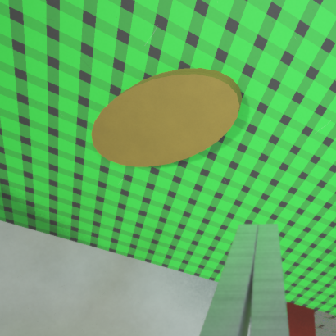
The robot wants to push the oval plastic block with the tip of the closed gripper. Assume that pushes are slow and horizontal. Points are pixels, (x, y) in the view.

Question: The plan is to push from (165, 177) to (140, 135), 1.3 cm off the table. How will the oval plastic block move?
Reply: It slides, and turns clockwise by about 20° (seen from above).
